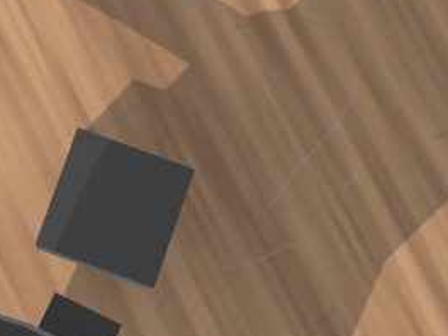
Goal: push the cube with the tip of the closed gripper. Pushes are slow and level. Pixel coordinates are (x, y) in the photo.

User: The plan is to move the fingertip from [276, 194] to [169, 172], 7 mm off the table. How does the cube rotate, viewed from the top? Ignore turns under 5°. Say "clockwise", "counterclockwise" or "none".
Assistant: counterclockwise
